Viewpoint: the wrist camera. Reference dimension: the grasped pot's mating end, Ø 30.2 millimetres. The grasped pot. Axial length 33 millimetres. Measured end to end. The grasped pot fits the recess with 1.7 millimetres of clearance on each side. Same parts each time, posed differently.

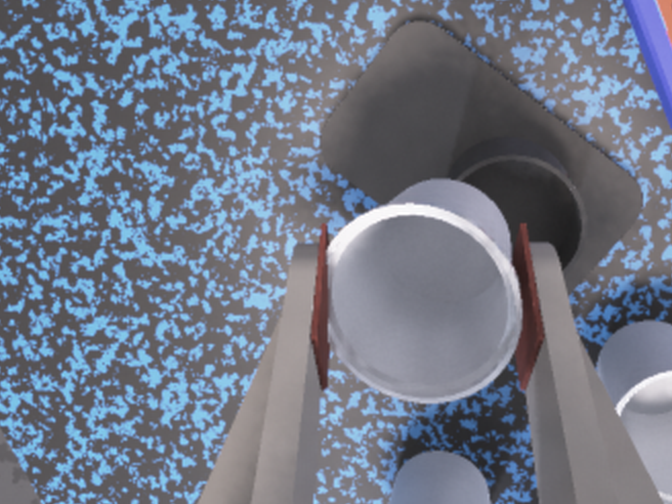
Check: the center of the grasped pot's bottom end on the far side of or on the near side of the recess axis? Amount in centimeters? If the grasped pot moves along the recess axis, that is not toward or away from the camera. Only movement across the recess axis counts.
near side, 0.12 cm
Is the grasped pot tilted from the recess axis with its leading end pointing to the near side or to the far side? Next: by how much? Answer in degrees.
far side, 1°
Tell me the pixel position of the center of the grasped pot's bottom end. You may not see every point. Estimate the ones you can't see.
[444, 242]
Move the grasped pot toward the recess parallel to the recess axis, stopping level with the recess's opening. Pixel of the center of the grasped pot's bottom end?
[446, 223]

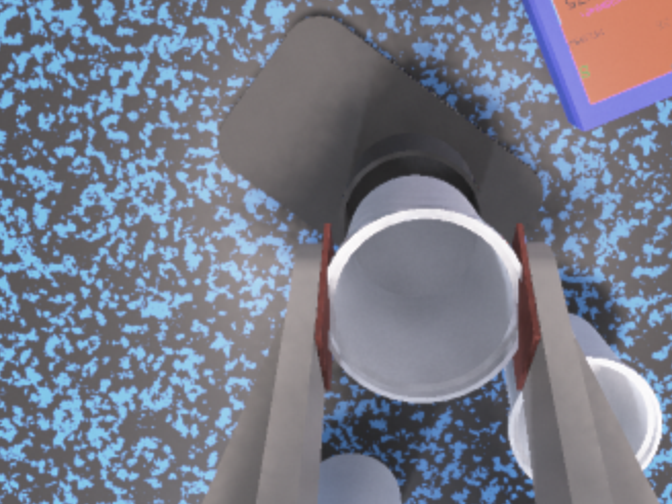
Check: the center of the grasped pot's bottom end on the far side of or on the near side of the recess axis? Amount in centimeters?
far side, 0.04 cm
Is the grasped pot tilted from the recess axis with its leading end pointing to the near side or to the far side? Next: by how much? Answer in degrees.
near side, 2°
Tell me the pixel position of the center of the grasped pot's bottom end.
[414, 238]
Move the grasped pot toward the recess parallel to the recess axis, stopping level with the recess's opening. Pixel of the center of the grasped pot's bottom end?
[413, 224]

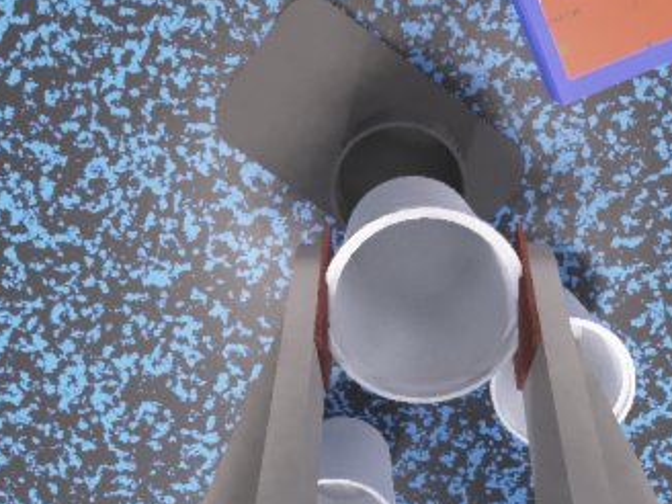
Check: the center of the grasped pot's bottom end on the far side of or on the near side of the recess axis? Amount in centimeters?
far side, 0.61 cm
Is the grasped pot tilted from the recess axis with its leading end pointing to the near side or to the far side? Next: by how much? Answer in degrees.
near side, 2°
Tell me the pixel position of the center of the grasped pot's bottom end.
[411, 239]
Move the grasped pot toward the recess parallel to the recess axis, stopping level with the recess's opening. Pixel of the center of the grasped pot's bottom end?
[409, 212]

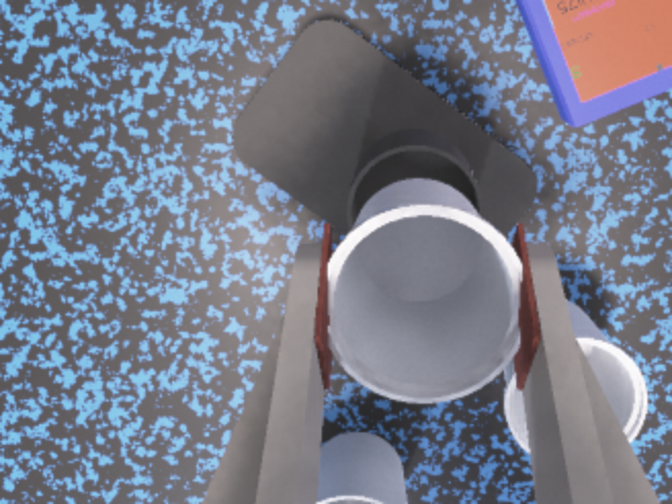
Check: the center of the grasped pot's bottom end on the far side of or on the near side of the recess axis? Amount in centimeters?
0.00 cm
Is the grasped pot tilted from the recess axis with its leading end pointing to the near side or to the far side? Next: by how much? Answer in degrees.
0°
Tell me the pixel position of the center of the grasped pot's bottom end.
[418, 242]
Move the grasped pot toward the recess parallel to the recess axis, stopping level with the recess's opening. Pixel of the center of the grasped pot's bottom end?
[415, 212]

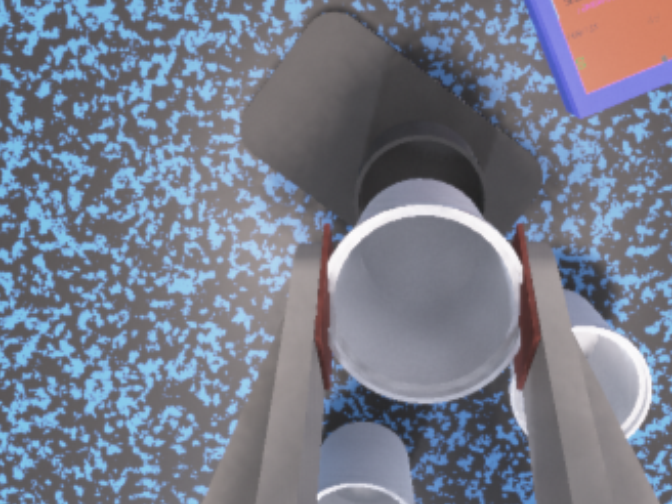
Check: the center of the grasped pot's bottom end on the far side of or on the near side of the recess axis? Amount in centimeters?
far side, 0.22 cm
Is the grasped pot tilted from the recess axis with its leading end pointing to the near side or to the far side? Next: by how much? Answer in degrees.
0°
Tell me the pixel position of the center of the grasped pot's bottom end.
[421, 242]
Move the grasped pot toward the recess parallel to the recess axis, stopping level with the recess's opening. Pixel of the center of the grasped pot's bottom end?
[418, 210]

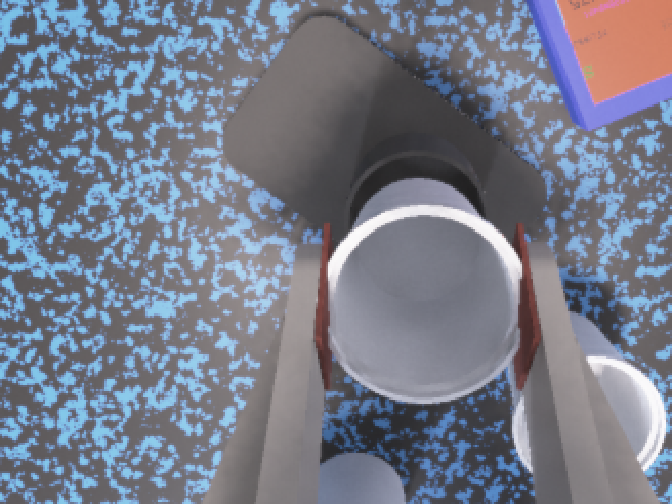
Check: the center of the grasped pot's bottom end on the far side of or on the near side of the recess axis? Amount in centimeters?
far side, 0.11 cm
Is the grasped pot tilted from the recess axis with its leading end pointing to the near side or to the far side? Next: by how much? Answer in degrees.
0°
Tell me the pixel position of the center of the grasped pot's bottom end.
[418, 241]
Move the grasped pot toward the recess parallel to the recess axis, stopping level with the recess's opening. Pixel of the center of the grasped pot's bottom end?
[416, 226]

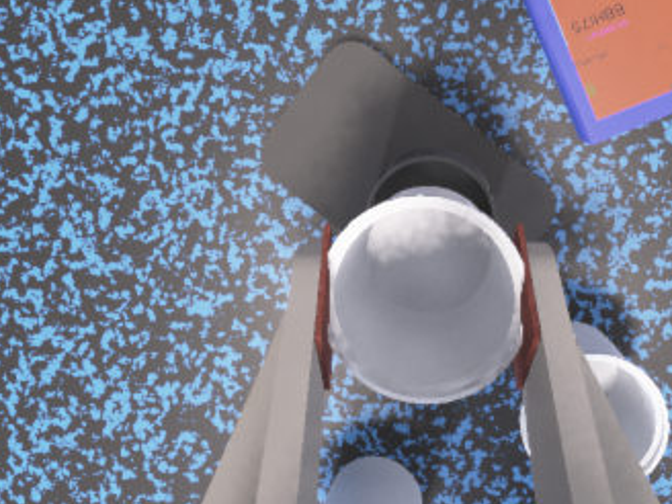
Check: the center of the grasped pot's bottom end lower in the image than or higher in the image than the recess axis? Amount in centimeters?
lower, 0.07 cm
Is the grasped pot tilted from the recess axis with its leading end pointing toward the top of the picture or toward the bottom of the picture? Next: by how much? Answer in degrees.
0°
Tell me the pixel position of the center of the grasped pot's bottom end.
[428, 251]
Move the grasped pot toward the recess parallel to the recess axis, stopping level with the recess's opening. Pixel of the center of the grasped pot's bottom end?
[430, 224]

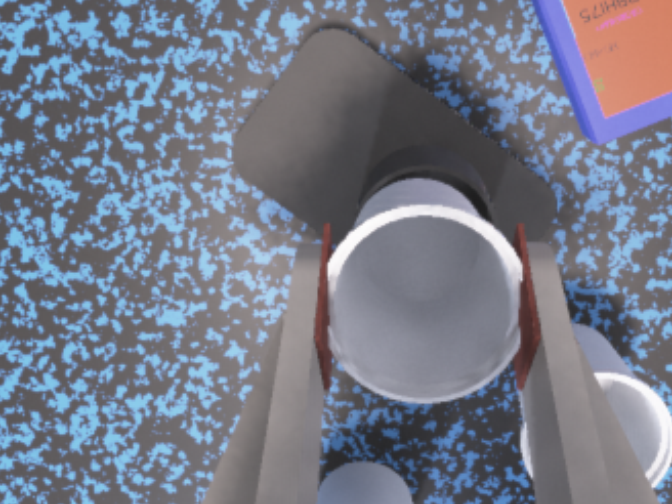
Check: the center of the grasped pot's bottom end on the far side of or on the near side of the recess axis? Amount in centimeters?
near side, 0.25 cm
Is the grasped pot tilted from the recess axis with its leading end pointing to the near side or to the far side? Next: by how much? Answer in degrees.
0°
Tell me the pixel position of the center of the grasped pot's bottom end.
[418, 242]
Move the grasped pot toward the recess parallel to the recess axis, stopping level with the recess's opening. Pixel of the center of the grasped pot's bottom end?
[417, 227]
